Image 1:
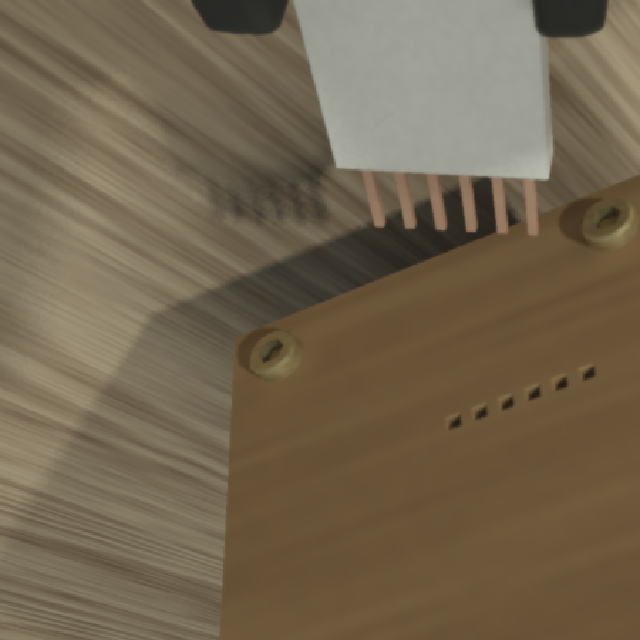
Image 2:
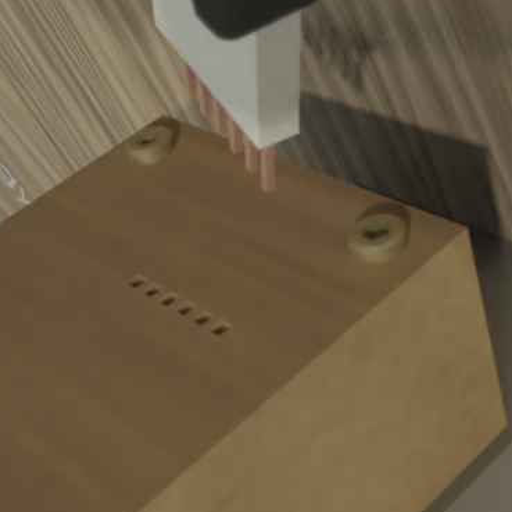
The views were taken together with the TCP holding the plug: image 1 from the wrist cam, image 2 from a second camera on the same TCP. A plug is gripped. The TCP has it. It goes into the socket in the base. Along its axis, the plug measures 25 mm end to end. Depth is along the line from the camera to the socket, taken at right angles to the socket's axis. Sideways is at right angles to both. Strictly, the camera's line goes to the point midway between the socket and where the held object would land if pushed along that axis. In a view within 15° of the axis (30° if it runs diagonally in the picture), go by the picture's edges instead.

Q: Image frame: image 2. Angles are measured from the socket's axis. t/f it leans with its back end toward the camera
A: true

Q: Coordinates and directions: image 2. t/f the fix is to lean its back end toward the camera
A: false

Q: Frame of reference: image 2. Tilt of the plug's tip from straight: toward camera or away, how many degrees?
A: Away, 17.9°

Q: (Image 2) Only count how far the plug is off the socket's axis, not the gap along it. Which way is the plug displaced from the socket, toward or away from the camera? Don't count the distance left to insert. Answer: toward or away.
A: away

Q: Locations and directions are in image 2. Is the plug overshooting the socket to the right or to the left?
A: right

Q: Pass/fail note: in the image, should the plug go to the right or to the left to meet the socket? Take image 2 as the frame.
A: To the left

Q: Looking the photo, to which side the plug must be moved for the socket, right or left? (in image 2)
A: Left

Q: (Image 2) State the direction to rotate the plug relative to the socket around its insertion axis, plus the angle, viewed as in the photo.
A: counterclockwise, 12.2°

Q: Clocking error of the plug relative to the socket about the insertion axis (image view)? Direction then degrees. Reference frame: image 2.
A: CW 12.2 deg

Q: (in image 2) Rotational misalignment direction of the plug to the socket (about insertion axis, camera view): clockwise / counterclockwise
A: clockwise

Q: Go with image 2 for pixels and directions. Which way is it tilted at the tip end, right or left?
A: left

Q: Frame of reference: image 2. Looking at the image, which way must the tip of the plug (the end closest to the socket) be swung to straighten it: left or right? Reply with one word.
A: right
